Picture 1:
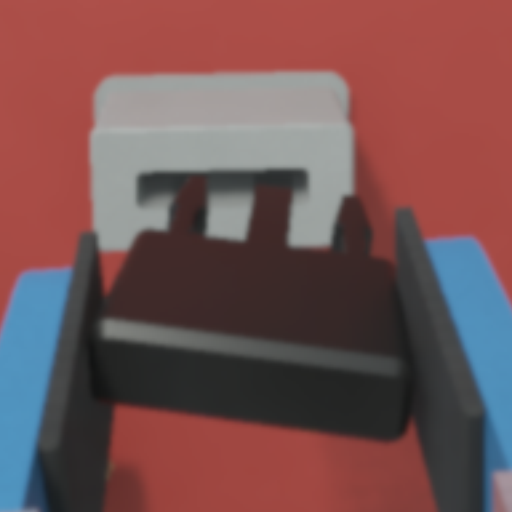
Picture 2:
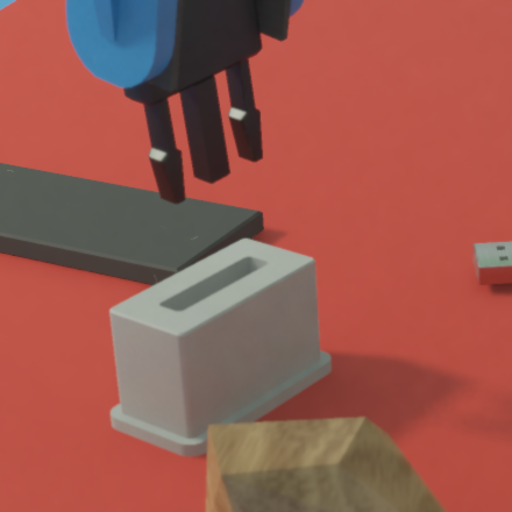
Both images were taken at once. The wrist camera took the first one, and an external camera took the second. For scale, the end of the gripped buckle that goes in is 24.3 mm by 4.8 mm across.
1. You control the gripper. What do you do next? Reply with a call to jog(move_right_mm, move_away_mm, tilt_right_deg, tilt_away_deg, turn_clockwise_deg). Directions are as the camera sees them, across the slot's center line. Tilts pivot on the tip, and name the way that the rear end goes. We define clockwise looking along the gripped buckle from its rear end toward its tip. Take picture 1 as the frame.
jog(-6.6, 4.1, 6, 0, -6)
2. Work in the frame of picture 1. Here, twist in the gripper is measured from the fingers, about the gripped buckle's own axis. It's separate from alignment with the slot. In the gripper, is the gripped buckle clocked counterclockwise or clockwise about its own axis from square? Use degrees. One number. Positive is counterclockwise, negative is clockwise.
-10
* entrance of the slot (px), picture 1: (223, 188)
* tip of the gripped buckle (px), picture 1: (273, 203)
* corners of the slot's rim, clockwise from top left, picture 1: (135, 171), (309, 167), (310, 205), (136, 209)
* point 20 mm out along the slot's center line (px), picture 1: (223, 245)
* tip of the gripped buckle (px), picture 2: (212, 177)
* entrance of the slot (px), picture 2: (214, 283)
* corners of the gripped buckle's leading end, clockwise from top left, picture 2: (159, 198), (246, 151), (264, 157), (176, 204)
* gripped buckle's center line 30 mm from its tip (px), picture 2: (187, 24)
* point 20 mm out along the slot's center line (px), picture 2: (206, 182)
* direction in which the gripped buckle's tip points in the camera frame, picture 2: [0.09, 0.84, 0.54]
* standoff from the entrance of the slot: 17.8 mm
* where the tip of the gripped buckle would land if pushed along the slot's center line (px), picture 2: (219, 265)
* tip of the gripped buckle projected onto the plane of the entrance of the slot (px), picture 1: (266, 158)
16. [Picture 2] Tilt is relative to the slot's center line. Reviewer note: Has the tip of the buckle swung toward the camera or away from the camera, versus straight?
The tip has swung 4° away from the camera.
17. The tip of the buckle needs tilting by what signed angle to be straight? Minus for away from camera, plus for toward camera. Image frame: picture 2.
+4°
